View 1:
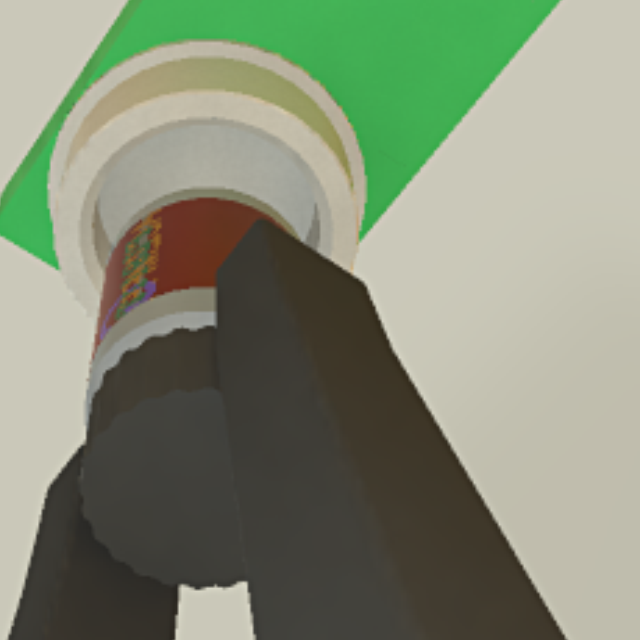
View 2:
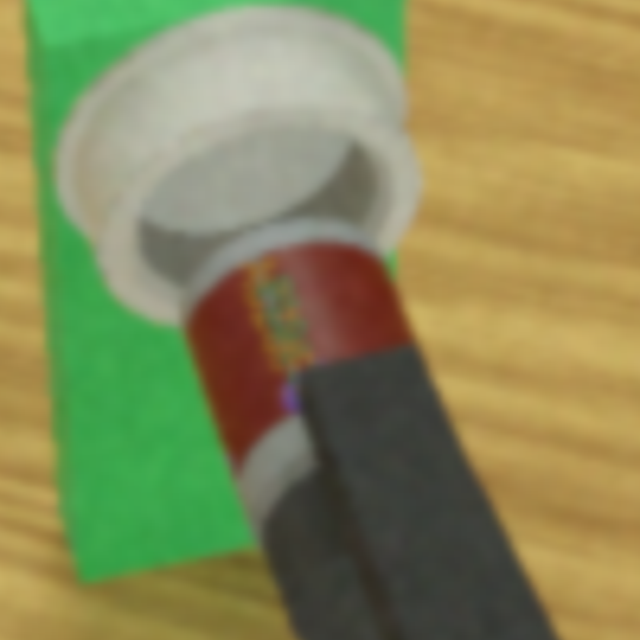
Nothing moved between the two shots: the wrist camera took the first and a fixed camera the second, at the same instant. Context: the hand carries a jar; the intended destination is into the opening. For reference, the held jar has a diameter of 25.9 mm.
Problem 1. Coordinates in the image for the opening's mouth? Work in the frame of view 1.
(205, 238)

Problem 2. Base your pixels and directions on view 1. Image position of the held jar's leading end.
(208, 274)

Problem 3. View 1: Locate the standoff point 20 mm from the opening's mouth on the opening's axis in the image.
(204, 311)

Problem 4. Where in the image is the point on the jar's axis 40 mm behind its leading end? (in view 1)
(203, 452)

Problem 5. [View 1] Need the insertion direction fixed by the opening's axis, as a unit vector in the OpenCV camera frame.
[0.02, -0.55, 0.84]

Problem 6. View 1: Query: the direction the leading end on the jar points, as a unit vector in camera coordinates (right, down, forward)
[0.02, -0.54, 0.84]

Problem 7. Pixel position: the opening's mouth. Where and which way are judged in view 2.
(261, 220)

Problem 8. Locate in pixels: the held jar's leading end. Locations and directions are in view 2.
(278, 280)

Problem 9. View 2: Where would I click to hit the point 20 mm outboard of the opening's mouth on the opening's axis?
(306, 345)

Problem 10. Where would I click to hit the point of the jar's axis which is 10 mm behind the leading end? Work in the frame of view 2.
(302, 344)

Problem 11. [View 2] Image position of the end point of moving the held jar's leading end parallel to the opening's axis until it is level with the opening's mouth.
(256, 221)

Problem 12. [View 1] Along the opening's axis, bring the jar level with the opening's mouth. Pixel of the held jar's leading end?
(208, 241)

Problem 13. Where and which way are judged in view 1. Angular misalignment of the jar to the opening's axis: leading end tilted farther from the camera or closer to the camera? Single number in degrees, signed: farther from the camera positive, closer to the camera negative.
0

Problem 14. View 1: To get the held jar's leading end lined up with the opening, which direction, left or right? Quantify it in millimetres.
Left, 0.4 mm

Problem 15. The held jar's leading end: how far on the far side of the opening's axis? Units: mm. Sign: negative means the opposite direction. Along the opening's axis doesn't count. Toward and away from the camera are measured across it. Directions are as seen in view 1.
+0.4
